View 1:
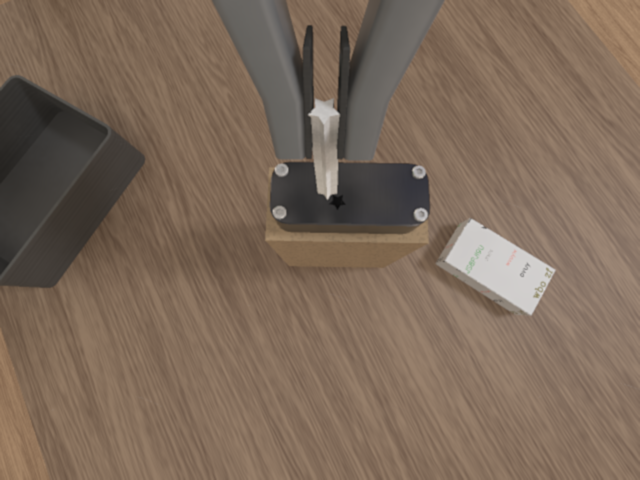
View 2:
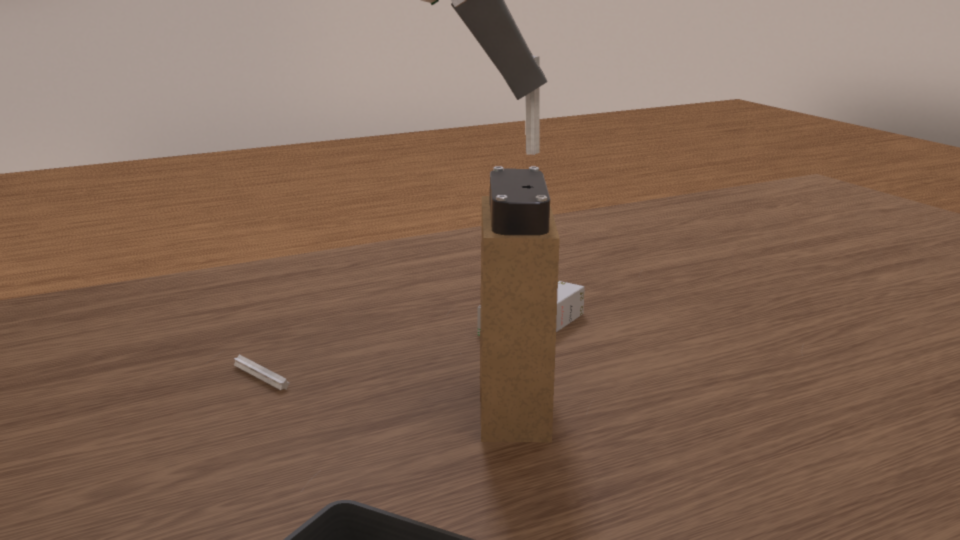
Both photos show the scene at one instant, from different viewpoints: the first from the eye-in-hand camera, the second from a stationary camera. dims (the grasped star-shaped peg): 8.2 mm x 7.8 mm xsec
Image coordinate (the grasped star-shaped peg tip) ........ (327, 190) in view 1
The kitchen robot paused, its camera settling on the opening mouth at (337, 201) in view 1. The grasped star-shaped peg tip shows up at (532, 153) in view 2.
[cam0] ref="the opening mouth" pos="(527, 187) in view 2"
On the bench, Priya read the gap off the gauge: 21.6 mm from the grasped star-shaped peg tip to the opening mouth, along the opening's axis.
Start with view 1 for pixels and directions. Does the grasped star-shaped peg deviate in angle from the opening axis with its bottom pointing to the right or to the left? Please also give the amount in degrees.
2.1 degrees right
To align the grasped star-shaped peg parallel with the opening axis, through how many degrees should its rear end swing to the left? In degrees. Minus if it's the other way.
-2.1
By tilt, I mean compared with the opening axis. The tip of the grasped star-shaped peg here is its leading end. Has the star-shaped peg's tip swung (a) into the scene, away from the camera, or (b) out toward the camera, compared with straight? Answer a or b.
b
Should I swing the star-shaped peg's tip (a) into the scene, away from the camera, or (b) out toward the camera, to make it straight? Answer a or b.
a
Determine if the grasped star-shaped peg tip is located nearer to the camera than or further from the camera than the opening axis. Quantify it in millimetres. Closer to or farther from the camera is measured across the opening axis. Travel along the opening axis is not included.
2 mm nearer
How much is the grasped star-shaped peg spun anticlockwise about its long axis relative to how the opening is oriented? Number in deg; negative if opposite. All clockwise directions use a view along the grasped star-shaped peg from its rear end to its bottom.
0.0
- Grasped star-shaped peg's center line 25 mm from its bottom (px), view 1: (326, 163)
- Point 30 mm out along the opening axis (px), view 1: (341, 178)
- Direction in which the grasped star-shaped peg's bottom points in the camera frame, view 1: [0.04, 0.22, 0.97]
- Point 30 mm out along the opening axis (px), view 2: (528, 136)
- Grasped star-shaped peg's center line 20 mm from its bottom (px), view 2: (531, 119)
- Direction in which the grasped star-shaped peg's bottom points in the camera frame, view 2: [0.02, 0.93, 0.36]
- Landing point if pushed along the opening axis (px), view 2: (531, 189)
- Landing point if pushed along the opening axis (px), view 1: (326, 205)
